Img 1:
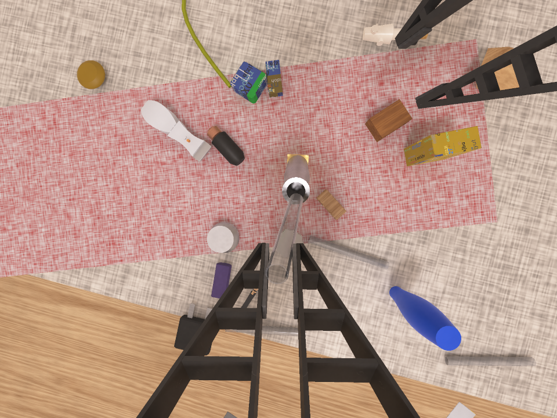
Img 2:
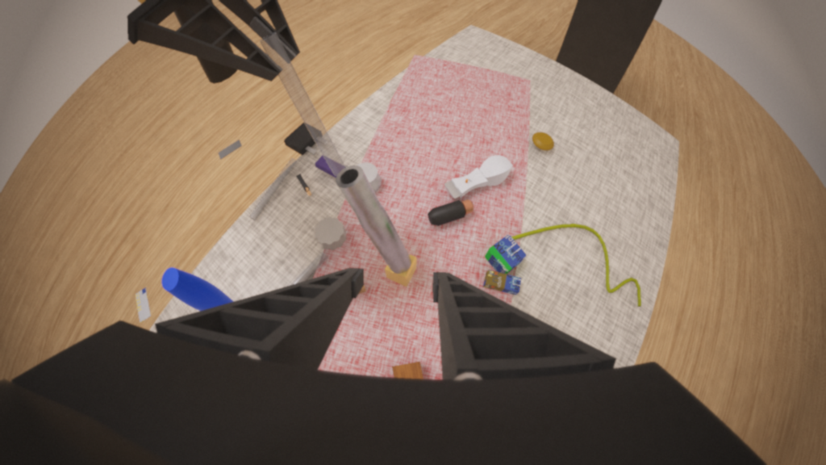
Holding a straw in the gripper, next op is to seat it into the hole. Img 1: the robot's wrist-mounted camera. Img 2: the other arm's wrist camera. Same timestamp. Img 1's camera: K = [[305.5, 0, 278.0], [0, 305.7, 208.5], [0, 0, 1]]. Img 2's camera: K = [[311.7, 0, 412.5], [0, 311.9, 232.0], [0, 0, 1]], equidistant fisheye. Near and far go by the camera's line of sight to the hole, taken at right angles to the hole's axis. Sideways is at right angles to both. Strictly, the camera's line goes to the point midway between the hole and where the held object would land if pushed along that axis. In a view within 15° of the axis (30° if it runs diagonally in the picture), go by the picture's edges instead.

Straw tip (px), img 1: (296, 199)
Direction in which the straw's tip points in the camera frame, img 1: [0.14, -0.33, 0.93]

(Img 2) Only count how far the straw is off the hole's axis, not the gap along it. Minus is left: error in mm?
-3.4 mm

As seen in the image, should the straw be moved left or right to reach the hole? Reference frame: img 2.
Right
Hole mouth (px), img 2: (349, 176)
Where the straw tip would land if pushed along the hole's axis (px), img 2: (343, 175)
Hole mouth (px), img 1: (295, 191)
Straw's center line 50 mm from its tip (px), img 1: (289, 227)

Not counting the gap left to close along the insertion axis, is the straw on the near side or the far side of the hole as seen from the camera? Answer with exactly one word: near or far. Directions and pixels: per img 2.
far

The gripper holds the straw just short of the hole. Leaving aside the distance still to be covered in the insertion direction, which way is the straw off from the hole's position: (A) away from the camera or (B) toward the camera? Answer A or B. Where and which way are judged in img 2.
A
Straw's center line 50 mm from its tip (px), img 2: (306, 110)
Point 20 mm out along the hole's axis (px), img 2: (337, 155)
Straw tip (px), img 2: (340, 171)
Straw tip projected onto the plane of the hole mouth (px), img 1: (296, 198)
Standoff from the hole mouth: 0.49 cm

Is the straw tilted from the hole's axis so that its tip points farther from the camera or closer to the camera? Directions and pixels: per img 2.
Closer

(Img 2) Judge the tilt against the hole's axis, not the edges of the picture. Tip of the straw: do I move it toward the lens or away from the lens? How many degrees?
Away from the lens, 5°
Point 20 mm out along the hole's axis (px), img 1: (295, 197)

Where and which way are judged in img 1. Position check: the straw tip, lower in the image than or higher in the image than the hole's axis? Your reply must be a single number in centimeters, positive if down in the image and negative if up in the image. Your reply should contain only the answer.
0.51

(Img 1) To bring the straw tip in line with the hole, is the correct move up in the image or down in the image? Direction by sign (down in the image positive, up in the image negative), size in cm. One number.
-0.51
